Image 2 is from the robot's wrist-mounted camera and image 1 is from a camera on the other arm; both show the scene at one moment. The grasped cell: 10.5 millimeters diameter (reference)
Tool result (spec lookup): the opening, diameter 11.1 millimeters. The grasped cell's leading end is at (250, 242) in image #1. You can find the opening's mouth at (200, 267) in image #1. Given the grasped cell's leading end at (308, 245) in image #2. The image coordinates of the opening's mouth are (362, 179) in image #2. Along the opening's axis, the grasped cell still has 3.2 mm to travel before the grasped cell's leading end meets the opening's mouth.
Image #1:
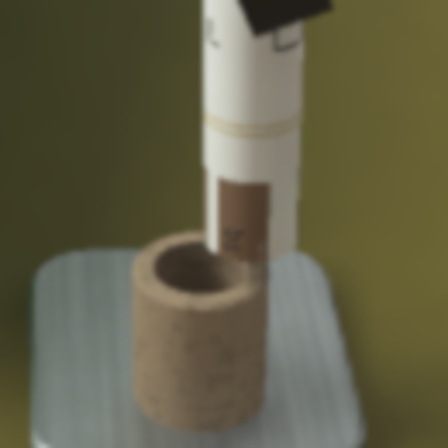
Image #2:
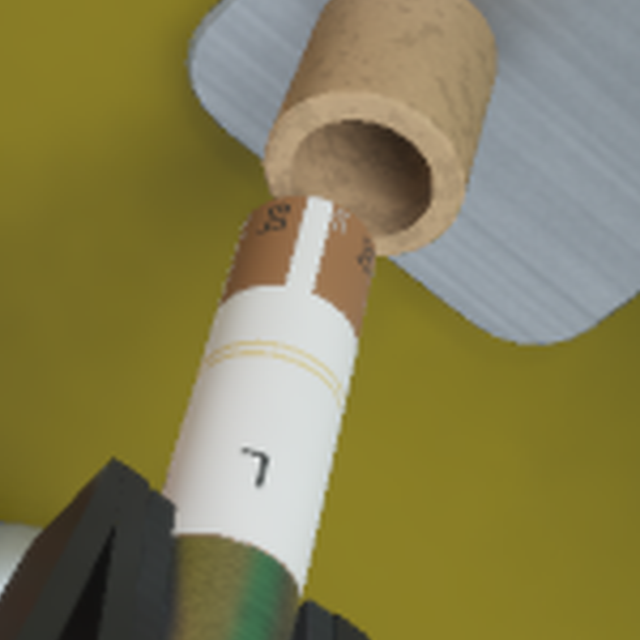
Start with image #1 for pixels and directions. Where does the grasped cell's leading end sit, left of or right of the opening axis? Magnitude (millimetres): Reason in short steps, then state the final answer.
Tip at (250, 242), opening at (200, 267)
Gap along the axis ≈ 3.2 mm
Pushed straight in, it lands at (250, 265)
Its miss has a component of 49.2 px right
Scale that way ≈ 8.77 px/mm
Offset = 49.2 / 8.77 = 5.6 mm
=> Right, 5.6 mm
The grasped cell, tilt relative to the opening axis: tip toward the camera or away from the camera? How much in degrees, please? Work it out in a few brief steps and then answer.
If it were straight, the grasped cell would be seen about 57° from end-on
It's seen about 61° from end-on
Its tail end leans 61 - 57 = 4° away from the camera, so its tip points toward the camera
=> Toward, 4°
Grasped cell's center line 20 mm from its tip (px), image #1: (253, 82)
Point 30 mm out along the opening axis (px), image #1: (204, 34)
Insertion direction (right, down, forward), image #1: [0.04, 0.88, 0.48]
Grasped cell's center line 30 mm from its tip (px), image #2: (228, 549)
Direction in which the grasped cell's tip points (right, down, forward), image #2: [0.21, -0.55, 0.81]
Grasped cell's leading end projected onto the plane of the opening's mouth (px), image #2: (318, 219)
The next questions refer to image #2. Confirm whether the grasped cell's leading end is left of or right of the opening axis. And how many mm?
Left, 2.2 mm
